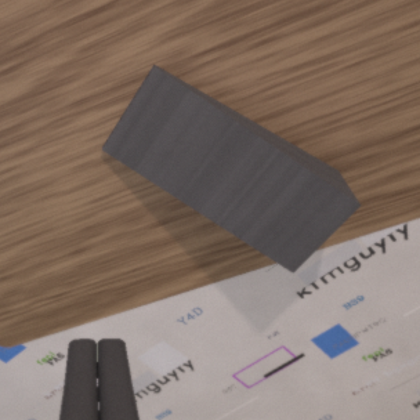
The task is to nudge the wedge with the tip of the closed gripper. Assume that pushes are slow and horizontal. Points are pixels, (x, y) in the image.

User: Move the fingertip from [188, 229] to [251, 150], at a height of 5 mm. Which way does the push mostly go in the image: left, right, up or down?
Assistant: up

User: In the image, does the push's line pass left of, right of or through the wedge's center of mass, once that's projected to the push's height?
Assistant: Left of it

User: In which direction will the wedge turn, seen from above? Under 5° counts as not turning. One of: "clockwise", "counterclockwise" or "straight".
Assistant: clockwise
